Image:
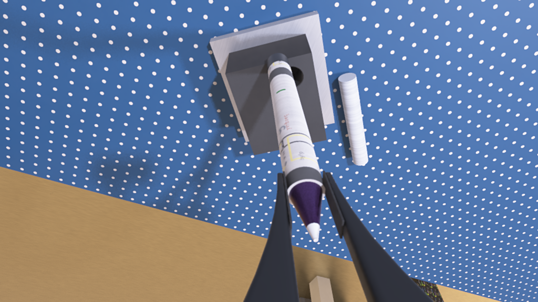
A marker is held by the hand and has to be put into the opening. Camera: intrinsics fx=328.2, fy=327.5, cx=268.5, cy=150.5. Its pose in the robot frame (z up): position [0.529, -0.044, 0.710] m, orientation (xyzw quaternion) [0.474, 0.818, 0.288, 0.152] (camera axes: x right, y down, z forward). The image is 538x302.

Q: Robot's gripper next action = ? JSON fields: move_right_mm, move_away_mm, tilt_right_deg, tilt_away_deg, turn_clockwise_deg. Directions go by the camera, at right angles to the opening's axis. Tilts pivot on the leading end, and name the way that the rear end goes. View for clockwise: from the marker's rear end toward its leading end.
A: {"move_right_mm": 8.2, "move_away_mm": 12.6, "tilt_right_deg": -2, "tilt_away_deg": 0, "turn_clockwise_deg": 0}
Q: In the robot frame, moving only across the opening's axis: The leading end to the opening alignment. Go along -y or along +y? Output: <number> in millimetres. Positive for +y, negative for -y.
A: 14.4
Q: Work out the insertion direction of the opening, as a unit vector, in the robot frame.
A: [0.00, 0.00, -1.00]
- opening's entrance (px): (291, 77)
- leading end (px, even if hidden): (277, 63)
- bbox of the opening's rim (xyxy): [280, 67, 303, 87]
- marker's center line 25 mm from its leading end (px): (280, 78)
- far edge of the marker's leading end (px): (278, 71)
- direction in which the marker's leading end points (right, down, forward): [-0.06, -0.60, 0.79]
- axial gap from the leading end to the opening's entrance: 0.4 mm
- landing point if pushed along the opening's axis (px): (277, 62)
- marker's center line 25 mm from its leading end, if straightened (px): (279, 79)
